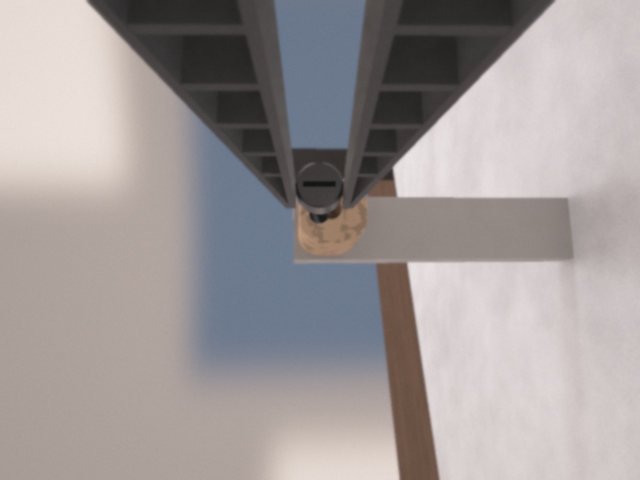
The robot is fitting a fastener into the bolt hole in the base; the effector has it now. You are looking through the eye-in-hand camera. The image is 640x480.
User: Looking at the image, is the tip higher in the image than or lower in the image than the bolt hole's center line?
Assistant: Lower
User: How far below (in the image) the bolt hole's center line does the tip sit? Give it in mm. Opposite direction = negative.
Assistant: 5
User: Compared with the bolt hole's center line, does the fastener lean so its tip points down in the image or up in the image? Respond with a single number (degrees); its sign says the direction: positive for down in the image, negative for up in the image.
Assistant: 3
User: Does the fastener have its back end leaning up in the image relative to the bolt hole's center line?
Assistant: Yes
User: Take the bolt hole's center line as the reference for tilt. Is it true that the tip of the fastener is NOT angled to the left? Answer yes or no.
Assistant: yes
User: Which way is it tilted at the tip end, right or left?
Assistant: right
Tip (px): (319, 214)
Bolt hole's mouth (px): (330, 208)
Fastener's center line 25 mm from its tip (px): (319, 185)
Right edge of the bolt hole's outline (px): (341, 209)
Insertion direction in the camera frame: [-0.05, 0.18, 0.98]
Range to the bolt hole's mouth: 16.2 cm
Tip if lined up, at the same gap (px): (334, 197)
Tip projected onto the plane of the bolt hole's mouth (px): (316, 224)
